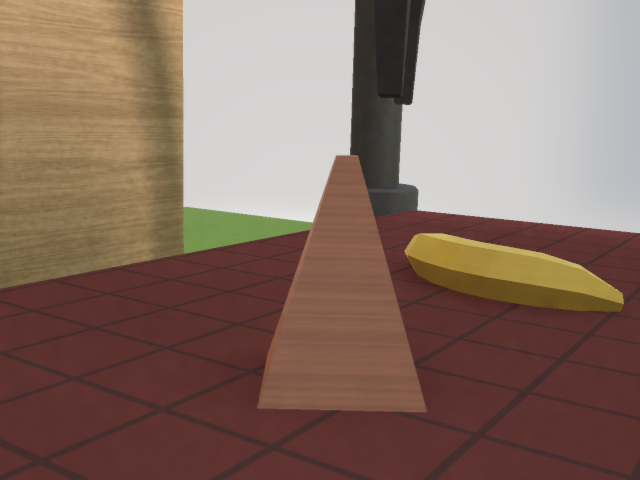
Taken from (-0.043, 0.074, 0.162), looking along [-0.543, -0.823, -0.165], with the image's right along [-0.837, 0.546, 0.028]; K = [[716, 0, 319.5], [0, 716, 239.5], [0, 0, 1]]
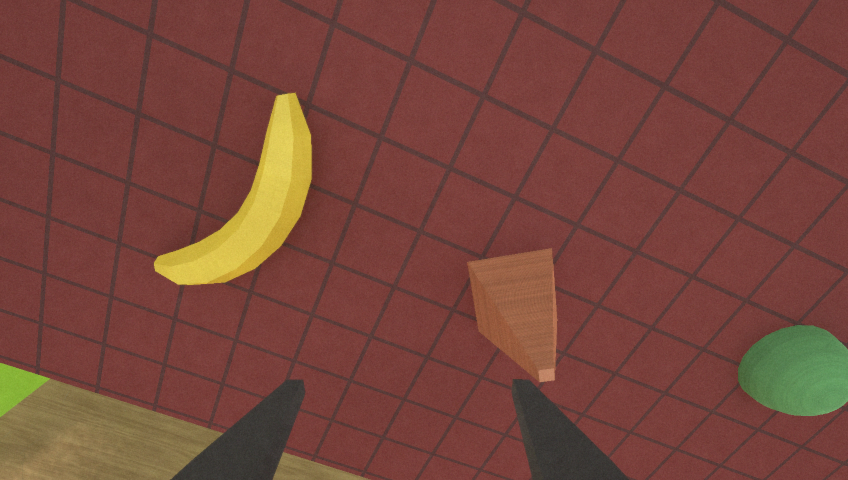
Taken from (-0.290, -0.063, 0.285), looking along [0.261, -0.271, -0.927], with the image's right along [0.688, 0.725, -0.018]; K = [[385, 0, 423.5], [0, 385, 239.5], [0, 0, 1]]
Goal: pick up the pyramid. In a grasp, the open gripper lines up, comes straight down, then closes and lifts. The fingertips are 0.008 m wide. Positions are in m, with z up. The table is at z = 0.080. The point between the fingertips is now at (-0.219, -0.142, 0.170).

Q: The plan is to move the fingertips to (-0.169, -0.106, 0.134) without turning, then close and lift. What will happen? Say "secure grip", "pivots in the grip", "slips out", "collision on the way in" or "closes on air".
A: secure grip

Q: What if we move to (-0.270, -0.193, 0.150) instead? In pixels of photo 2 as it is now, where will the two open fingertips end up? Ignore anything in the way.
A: (151, 345) and (333, 344)

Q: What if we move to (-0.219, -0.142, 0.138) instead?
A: (325, 334) and (498, 333)

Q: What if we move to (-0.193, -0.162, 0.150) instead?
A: (333, 408) and (505, 408)

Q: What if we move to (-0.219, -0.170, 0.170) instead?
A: (260, 422) and (457, 422)
